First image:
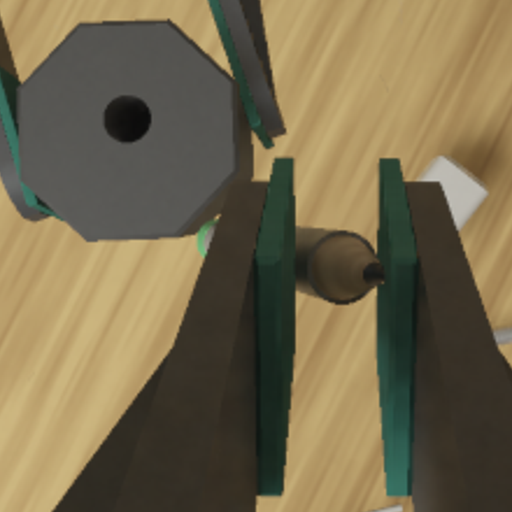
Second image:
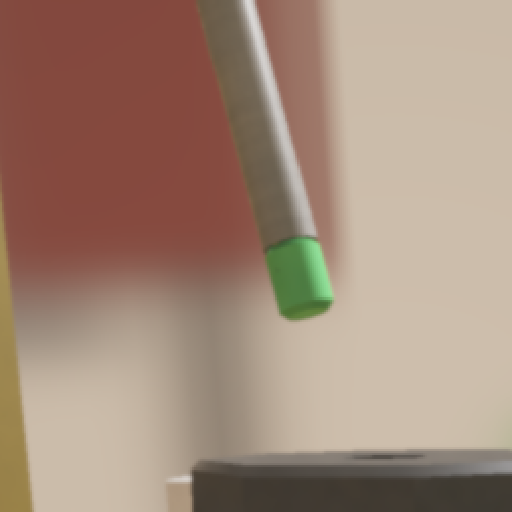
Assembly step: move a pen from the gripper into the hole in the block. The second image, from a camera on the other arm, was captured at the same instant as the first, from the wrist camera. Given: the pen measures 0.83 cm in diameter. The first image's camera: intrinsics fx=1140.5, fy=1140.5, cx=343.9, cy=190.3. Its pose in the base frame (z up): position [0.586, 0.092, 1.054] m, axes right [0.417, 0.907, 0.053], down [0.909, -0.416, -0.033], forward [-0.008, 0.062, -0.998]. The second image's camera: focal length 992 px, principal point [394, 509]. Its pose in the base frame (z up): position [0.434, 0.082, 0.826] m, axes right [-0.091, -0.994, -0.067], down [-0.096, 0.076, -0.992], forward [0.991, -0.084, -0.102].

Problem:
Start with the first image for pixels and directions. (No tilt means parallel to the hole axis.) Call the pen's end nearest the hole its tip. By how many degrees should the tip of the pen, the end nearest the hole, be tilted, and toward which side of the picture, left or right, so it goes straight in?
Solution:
15° to the right

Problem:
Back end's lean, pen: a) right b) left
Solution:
a

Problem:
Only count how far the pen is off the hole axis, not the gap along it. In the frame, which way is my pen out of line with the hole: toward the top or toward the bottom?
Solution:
bottom

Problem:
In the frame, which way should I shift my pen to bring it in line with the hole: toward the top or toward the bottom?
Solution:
top

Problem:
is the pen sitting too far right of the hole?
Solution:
yes
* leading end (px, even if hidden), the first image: [217, 241]
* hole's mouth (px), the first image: [127, 119]
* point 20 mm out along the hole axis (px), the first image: [107, 111]
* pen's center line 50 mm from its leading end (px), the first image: [272, 252]
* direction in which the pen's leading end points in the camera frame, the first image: [-0.26, 0.01, 0.96]
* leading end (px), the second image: [308, 313]
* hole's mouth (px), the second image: [386, 457]
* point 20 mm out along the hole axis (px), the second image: [383, 288]
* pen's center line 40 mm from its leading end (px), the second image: [238, 52]
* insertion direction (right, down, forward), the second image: [0.02, 1.00, 0.10]
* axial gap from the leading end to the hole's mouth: 20 mm
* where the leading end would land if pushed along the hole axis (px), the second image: [311, 449]
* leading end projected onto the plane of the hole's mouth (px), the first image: [228, 237]
